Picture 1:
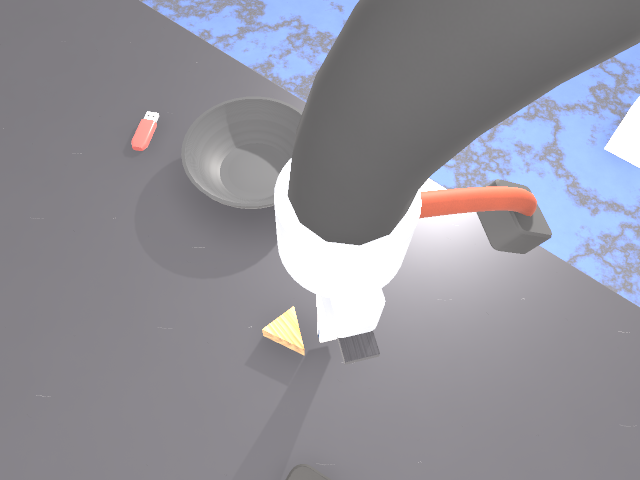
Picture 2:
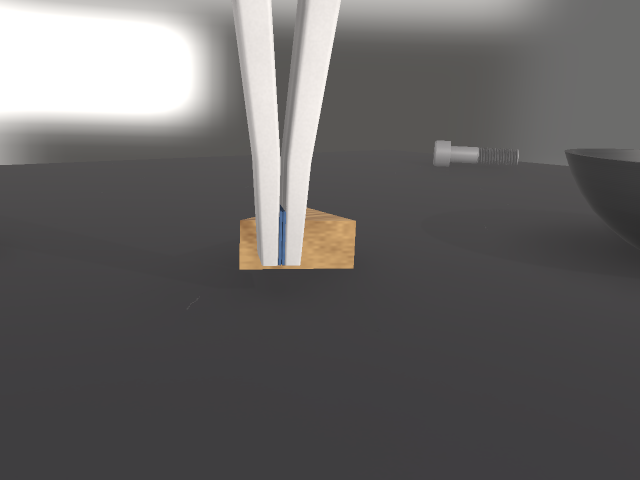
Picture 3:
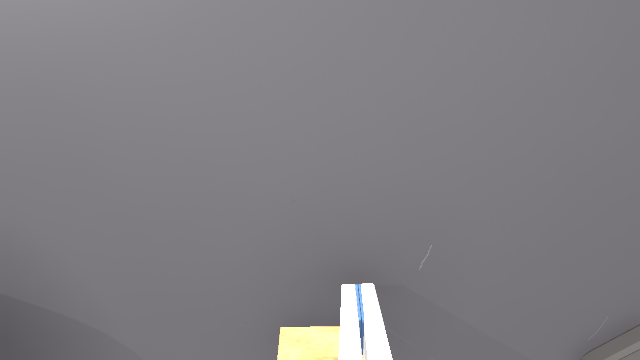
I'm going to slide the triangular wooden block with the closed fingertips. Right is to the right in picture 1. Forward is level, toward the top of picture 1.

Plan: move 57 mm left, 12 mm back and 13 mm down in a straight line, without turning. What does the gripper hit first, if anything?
The triangular wooden block
